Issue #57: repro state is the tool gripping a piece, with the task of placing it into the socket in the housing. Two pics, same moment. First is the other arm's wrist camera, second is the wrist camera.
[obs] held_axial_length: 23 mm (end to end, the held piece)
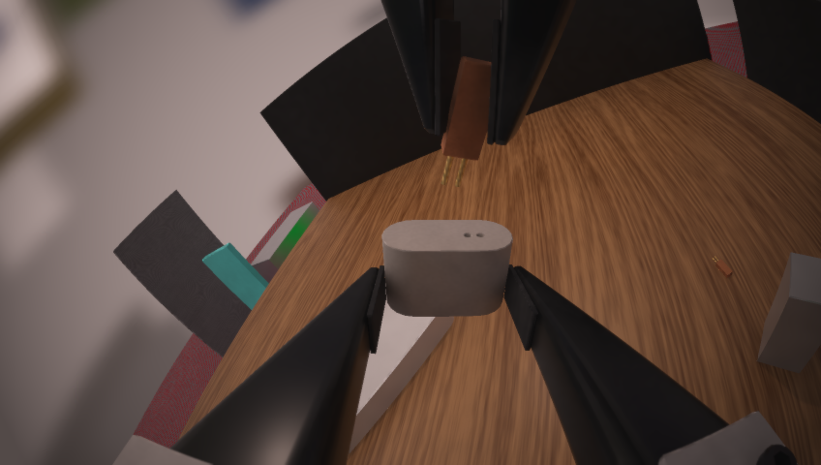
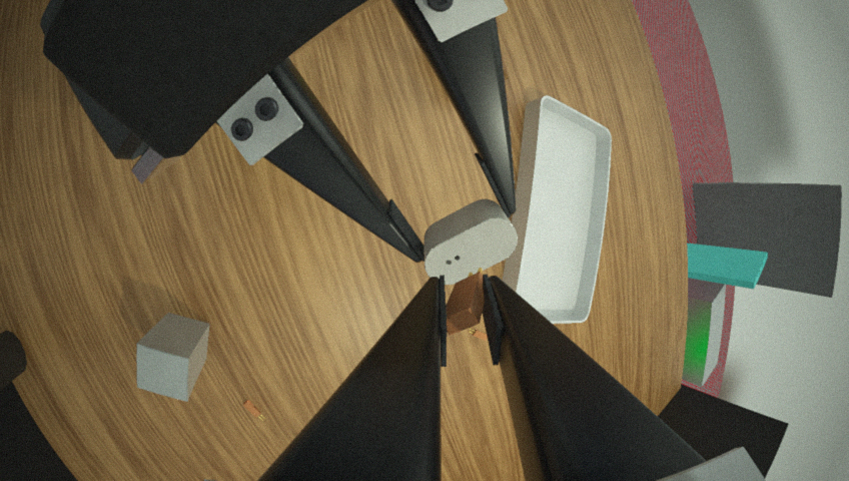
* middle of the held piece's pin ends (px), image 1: [450, 184]
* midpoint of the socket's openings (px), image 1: [474, 235]
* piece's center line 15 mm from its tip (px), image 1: [471, 107]
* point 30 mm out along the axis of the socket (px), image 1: [482, 75]
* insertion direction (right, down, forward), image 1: [0.02, 0.88, 0.48]
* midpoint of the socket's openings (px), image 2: [452, 260]
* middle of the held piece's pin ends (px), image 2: [475, 271]
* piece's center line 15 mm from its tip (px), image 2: [465, 301]
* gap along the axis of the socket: 11 mm
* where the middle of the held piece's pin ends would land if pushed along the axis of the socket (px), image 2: [469, 251]
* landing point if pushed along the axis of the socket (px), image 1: [448, 235]

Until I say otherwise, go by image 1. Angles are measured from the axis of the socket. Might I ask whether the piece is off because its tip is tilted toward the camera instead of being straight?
No

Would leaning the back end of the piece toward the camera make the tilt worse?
Yes

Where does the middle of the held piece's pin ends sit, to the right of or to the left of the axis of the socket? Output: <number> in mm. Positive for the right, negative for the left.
-5

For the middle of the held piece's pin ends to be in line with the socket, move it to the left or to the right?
right

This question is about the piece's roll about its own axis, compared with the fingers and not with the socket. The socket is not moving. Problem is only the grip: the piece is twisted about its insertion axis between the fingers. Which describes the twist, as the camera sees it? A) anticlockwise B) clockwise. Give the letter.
A

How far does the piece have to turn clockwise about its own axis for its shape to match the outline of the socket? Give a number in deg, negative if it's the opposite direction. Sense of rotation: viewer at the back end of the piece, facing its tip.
3.4
